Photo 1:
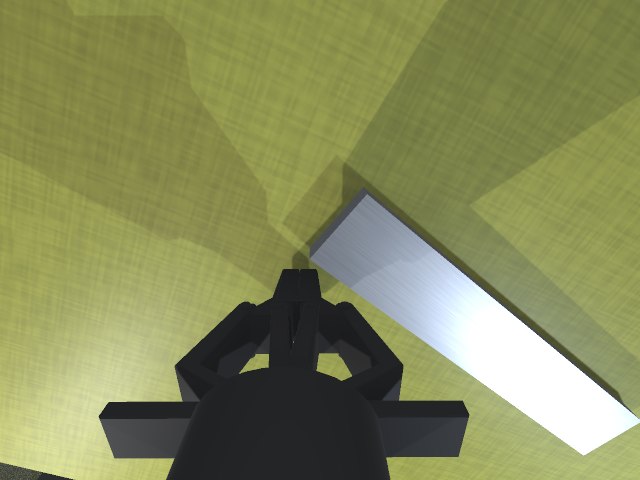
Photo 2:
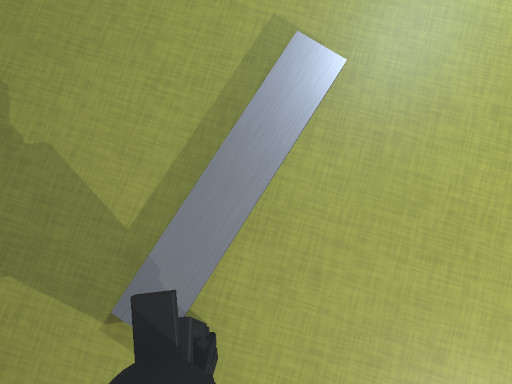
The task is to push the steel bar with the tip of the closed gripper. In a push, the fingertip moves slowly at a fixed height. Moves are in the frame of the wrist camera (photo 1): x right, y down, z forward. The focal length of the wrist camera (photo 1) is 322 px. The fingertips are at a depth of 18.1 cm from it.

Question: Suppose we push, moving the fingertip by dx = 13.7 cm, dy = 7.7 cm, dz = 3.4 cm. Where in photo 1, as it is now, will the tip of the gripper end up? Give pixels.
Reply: (508, 395)

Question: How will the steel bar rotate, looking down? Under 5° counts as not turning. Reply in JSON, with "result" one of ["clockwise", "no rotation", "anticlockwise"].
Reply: {"result": "no rotation"}
